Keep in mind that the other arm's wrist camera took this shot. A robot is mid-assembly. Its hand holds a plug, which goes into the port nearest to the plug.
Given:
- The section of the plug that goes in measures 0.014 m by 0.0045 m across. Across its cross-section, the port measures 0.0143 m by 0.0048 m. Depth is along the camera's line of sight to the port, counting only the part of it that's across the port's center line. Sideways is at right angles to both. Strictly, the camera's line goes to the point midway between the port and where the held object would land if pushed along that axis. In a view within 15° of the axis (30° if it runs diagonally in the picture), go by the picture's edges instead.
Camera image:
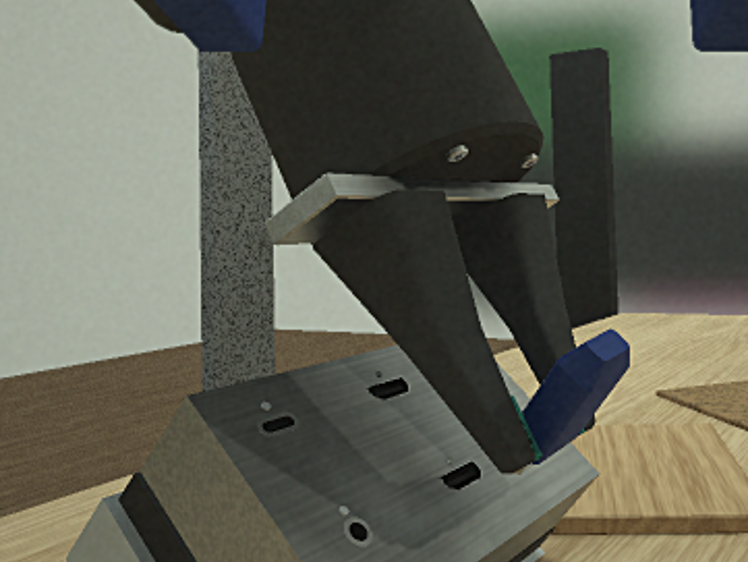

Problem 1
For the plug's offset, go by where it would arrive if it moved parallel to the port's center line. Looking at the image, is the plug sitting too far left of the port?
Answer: No
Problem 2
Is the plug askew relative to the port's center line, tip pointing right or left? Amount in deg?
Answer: Right, 3.0°
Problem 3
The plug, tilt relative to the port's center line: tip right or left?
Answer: Right
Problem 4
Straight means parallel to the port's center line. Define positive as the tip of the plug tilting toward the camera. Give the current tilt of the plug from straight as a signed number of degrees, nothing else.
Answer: -9.8
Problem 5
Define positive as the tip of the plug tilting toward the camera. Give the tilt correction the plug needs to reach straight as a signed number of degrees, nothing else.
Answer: 9.8
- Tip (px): (525, 460)
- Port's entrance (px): (463, 476)
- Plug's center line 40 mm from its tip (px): (607, 345)
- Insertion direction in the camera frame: [-0.56, 0.78, 0.28]
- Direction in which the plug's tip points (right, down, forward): [-0.45, 0.78, 0.43]
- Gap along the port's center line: 13 mm
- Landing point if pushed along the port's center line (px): (496, 495)
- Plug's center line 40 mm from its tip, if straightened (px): (623, 340)
